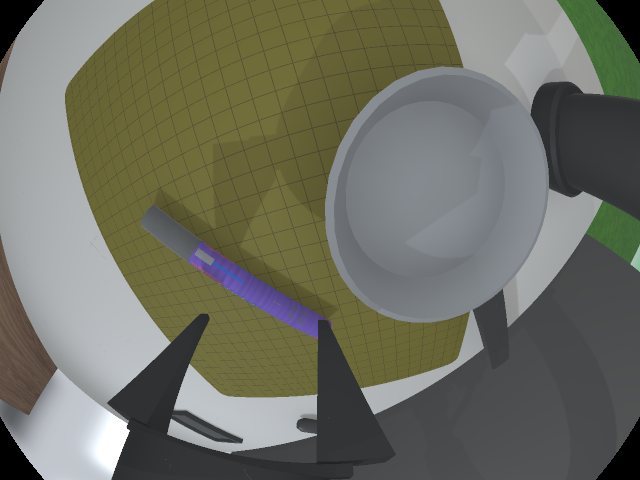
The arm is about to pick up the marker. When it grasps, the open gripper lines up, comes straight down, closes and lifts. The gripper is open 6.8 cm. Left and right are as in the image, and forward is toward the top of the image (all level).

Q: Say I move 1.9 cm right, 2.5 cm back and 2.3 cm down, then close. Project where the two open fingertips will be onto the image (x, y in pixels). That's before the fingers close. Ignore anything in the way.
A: [251, 321] and [344, 323]

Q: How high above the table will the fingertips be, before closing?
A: 0.3 cm

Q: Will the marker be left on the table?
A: Yes.

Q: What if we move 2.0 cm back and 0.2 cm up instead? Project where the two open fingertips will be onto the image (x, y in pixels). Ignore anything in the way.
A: [216, 339] and [318, 346]
